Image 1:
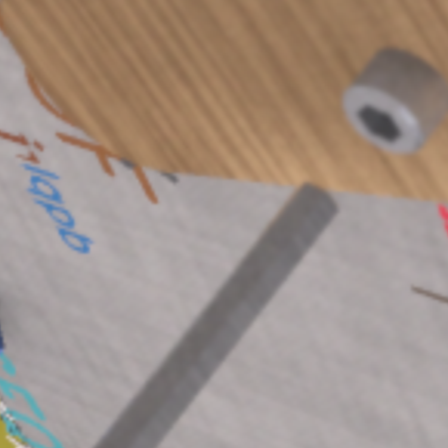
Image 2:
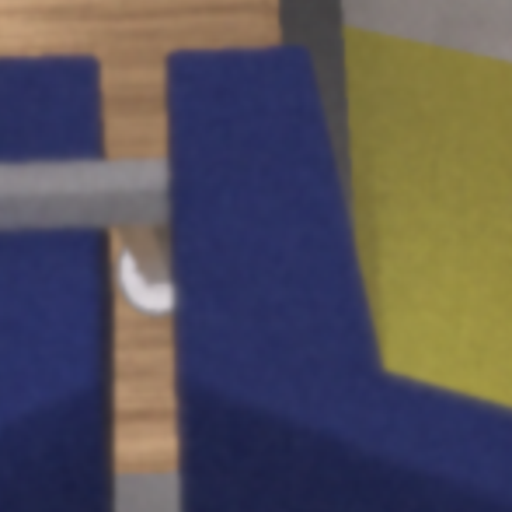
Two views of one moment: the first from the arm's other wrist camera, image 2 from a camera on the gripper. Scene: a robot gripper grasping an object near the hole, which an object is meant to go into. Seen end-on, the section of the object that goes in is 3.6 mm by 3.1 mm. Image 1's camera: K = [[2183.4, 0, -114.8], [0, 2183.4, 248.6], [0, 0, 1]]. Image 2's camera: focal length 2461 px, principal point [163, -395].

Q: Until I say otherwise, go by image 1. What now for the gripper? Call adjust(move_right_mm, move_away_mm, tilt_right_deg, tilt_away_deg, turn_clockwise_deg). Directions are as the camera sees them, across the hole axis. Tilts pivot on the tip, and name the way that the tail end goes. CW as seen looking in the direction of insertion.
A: adjust(0.1, 0.0, 0, 0, 0)
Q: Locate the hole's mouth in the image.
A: [379, 123]
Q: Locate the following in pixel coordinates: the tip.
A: [319, 197]
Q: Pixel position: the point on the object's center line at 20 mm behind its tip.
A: [154, 409]
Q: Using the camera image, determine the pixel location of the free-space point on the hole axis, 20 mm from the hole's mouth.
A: [219, 327]
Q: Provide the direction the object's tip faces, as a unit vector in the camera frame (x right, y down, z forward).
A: [0.62, -0.72, 0.32]
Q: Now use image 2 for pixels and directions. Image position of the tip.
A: [158, 263]
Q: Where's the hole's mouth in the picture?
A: [158, 270]
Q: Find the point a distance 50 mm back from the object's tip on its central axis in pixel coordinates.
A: [140, 216]
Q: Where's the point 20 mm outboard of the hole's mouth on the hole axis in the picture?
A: [154, 254]
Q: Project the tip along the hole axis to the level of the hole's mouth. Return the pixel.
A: [159, 268]
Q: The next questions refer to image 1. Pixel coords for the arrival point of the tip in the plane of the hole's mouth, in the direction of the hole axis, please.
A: [377, 122]
